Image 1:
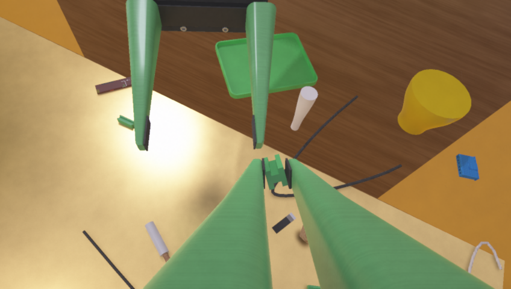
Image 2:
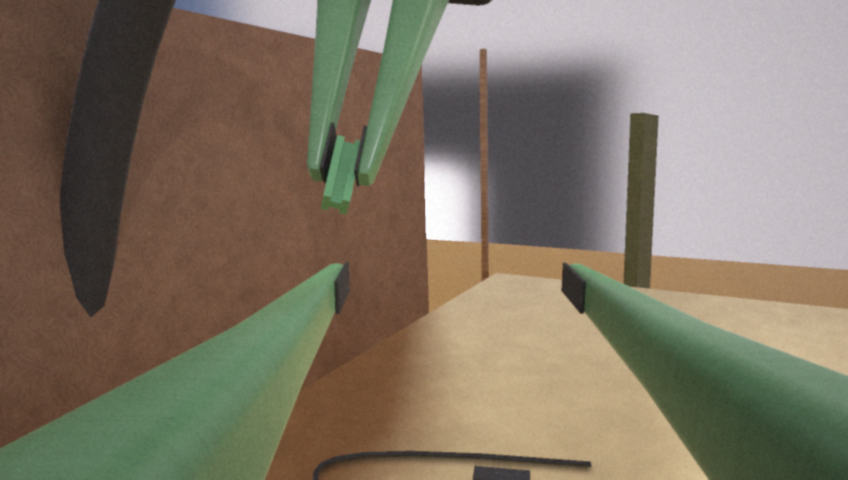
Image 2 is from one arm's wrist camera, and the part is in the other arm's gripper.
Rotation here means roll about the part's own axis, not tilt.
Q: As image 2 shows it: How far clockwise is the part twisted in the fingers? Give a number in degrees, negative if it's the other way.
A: 15
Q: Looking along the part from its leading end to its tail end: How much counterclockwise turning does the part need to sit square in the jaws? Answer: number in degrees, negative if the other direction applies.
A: 15
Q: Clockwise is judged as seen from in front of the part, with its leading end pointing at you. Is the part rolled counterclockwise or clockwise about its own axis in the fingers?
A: clockwise
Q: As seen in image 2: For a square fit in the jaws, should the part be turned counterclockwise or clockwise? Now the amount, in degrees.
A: 15° counterclockwise
